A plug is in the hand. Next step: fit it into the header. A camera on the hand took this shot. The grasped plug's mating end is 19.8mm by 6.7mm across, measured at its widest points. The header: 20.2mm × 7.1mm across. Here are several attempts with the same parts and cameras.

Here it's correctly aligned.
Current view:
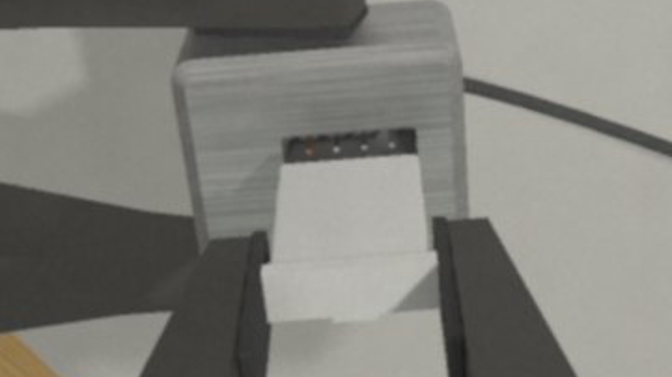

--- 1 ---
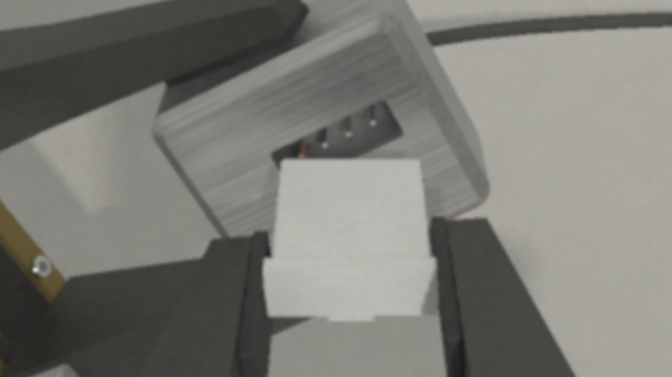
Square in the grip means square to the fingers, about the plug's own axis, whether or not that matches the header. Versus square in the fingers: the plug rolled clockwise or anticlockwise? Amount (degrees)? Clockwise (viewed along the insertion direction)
Clockwise, 5 degrees
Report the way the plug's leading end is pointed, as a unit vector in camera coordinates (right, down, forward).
[-0.03, -0.44, 0.90]

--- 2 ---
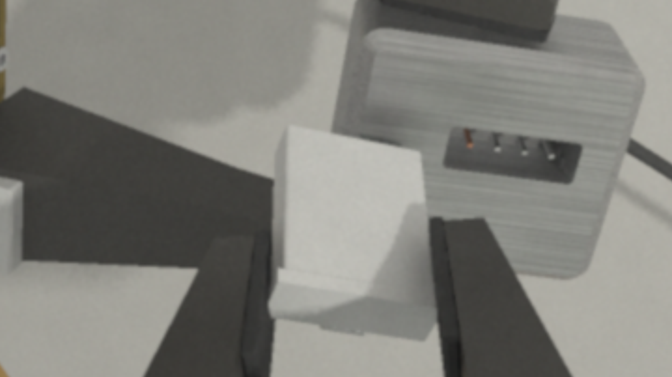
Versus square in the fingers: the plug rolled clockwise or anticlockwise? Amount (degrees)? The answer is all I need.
Clockwise, 22 degrees
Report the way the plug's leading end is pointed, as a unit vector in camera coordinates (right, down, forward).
[-0.05, -0.68, 0.73]

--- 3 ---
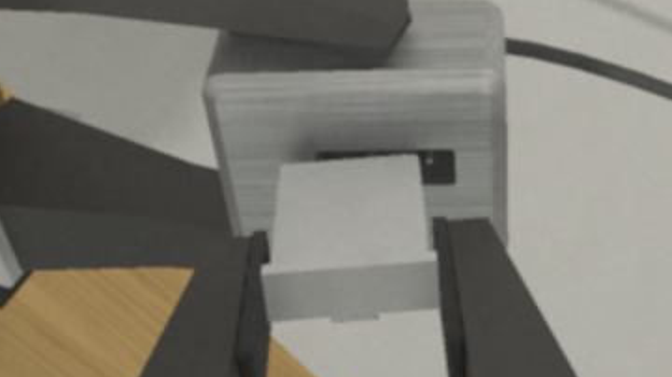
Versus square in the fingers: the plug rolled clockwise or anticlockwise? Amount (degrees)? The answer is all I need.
0 degrees
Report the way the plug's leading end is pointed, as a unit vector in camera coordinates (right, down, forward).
[-0.03, -0.44, 0.90]

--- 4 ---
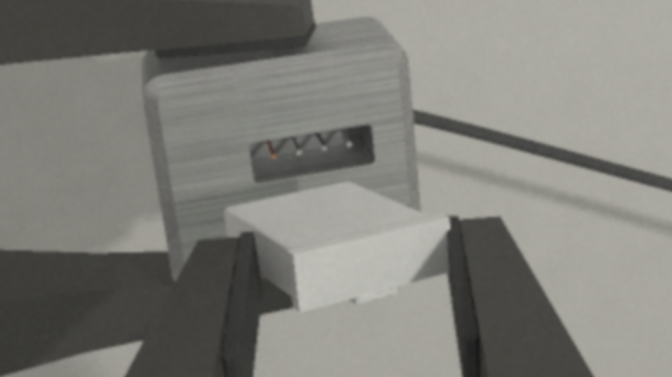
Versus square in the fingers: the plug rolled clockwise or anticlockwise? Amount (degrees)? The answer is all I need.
Anticlockwise, 1 degree
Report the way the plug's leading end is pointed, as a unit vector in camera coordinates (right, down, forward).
[-0.46, -0.12, 0.88]
